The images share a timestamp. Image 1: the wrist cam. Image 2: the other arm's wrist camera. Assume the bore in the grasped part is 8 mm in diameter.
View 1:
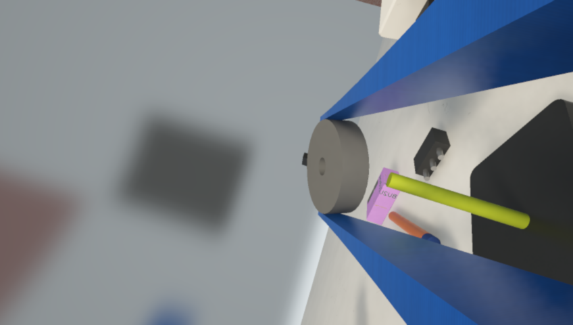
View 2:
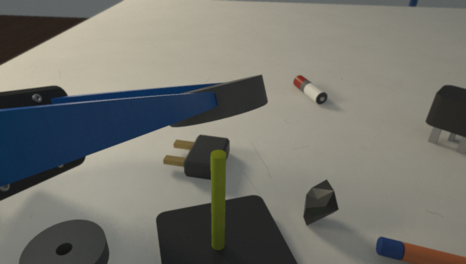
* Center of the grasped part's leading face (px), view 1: [345, 166]
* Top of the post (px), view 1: [389, 179]
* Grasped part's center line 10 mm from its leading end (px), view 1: [324, 166]
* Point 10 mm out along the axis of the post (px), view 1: [367, 172]
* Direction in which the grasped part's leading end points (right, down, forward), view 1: [0.96, 0.01, 0.28]
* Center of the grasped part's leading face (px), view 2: [218, 113]
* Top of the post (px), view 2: [218, 154]
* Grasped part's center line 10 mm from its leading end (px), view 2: [213, 89]
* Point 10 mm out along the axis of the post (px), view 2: [218, 134]
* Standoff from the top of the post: 20 mm
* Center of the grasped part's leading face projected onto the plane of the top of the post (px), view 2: [218, 153]
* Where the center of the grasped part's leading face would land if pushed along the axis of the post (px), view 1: [388, 180]

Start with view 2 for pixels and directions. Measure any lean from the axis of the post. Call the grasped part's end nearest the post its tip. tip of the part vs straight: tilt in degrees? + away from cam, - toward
-22.1°

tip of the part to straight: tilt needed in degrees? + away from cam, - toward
+22.1°

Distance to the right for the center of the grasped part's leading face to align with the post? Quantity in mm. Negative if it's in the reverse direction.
0

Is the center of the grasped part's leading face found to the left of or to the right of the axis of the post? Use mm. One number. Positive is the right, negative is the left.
0

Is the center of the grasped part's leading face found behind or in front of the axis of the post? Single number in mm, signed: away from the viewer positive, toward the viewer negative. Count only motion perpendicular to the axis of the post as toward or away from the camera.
0
